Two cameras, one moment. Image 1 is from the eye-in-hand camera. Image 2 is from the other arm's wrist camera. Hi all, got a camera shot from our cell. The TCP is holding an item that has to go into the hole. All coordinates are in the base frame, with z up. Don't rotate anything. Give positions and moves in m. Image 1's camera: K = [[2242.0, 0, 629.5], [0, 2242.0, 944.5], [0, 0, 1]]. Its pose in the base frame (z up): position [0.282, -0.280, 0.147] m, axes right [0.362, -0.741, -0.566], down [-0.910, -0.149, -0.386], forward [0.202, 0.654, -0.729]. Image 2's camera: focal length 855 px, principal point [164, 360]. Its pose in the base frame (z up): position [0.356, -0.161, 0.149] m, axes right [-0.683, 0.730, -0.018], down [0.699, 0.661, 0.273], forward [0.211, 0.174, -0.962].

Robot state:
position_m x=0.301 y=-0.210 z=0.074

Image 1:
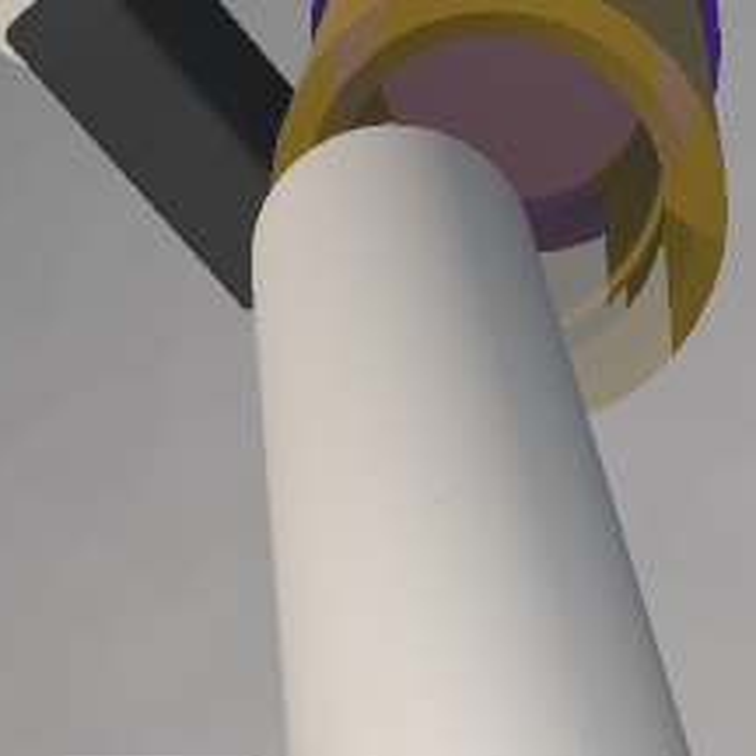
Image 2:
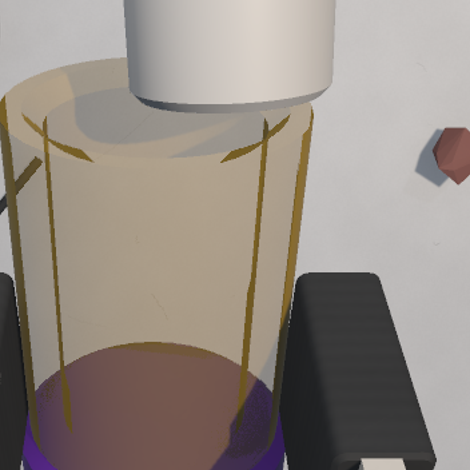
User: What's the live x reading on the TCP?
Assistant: 0.301 m
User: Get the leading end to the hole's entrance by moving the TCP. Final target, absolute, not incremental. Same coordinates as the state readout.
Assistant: x=0.307 y=-0.215 z=0.071
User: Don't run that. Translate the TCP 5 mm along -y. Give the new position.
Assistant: x=0.301 y=-0.215 z=0.074
